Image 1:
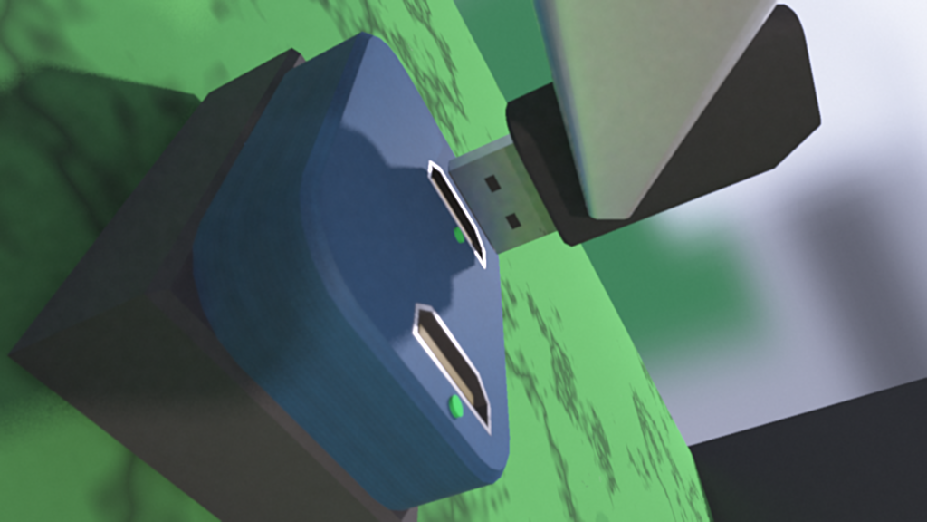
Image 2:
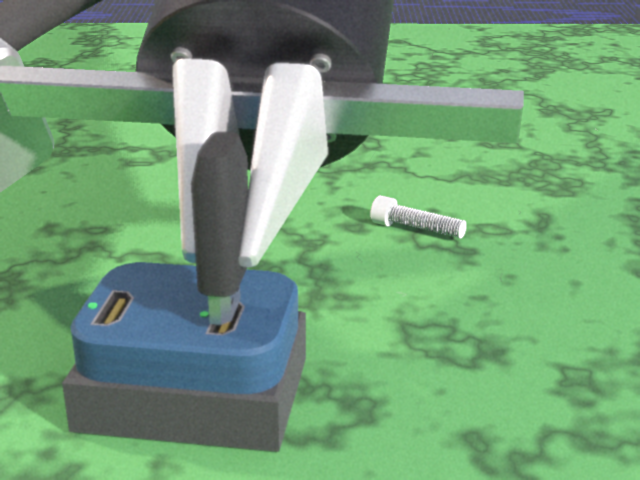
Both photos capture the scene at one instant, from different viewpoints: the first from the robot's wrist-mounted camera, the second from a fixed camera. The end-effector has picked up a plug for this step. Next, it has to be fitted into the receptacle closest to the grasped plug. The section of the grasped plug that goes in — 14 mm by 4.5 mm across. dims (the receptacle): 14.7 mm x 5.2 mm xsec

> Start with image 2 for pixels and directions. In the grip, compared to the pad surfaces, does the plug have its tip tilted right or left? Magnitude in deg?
0°
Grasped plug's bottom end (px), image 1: (472, 206)
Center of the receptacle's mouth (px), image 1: (458, 211)
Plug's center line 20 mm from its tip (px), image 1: (620, 143)
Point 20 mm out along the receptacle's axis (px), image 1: (603, 149)
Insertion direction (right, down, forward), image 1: [-0.89, 0.36, 0.27]
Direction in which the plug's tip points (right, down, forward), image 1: [-0.89, 0.36, 0.27]
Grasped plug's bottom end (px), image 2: (226, 309)
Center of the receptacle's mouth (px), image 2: (226, 316)
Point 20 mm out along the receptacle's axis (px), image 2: (223, 240)
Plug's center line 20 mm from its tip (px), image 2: (222, 232)
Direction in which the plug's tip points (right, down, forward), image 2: [0.00, 0.89, 0.46]
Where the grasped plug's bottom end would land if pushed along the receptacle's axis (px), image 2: (226, 317)
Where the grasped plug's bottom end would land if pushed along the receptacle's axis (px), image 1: (458, 212)
